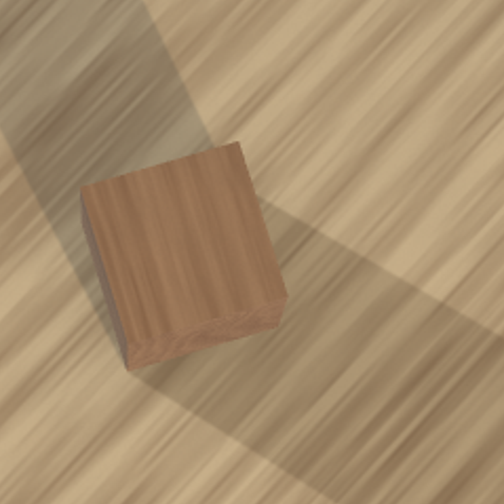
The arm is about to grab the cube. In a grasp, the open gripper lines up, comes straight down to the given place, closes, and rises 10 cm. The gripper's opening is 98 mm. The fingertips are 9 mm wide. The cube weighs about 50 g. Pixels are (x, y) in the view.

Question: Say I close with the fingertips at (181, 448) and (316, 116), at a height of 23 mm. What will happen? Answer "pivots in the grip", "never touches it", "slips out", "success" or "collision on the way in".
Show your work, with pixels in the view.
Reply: Way in: clear.
The fingers overlap it by 20 mm from their tips.
They meet a corner or a slope.
That's too steep for friction to hold.
Answer: slips out
